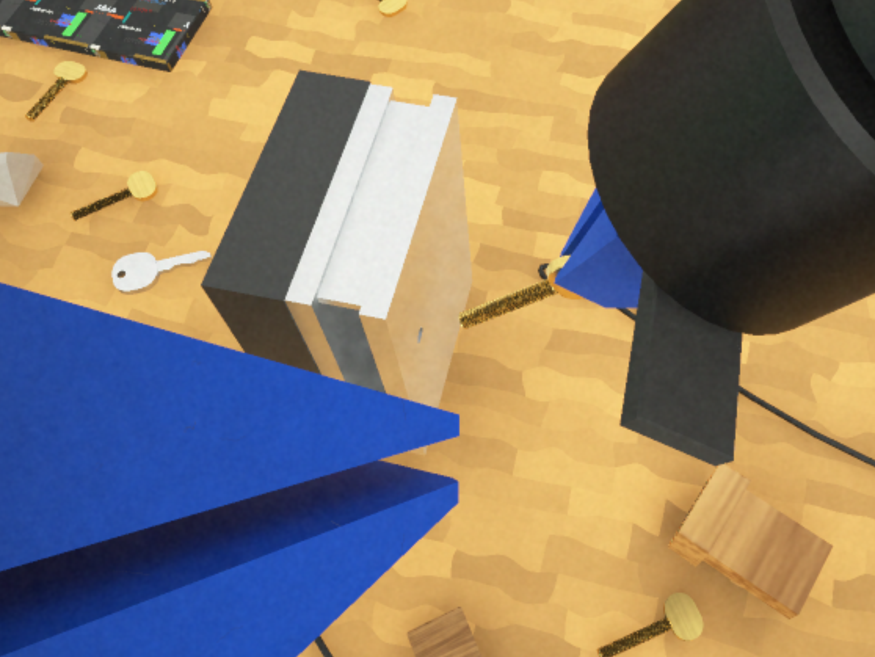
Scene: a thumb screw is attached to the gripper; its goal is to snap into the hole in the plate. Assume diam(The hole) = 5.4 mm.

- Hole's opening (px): (420, 335)
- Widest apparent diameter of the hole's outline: 17 px
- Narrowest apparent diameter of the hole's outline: 3 px
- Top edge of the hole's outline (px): (421, 327)
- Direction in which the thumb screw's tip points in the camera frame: [-0.87, 0.35, 0.34]
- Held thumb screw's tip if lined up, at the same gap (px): (473, 345)
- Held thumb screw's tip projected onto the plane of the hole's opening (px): (402, 309)

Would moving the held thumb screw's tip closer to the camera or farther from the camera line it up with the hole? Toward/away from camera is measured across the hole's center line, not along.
Farther

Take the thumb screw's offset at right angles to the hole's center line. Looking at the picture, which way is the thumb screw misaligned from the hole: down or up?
Up

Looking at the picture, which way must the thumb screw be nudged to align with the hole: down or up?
Down

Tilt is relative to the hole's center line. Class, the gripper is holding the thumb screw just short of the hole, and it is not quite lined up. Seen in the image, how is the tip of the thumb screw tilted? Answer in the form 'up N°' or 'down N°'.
down 28°

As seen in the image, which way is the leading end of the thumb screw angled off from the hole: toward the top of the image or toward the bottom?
bottom

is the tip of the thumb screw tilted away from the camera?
yes

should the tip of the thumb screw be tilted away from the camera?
no
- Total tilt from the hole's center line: 34°
